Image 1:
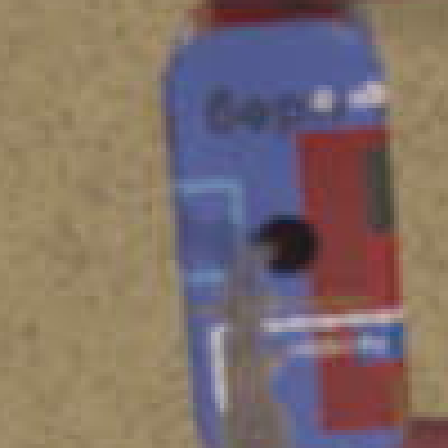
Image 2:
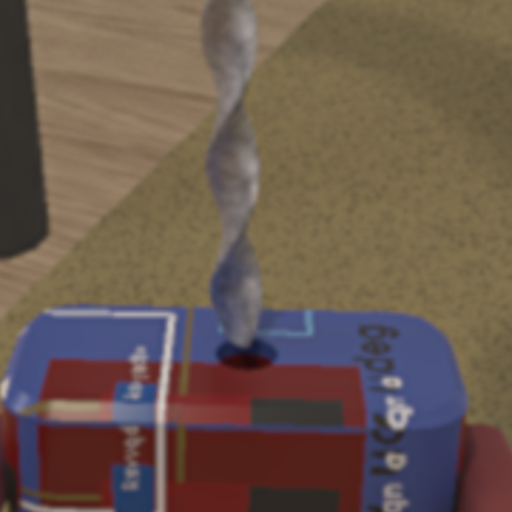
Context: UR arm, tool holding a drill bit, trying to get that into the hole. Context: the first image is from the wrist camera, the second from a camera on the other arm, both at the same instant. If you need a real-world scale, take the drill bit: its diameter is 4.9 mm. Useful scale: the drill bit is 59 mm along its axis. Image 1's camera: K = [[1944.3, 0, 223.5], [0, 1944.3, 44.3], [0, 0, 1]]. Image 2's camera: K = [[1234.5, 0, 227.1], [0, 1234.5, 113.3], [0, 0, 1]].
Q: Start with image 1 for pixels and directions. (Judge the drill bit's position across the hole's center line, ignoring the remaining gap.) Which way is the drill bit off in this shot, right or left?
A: It's off to the left.
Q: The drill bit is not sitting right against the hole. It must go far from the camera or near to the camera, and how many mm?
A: Near to the camera, by 1 mm.
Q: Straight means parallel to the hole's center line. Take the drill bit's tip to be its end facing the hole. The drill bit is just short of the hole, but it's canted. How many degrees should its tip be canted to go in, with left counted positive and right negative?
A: -2°
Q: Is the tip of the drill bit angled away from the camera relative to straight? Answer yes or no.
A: no
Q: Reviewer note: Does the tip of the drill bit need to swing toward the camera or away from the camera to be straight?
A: The tip needs to swing 2° away from the camera.
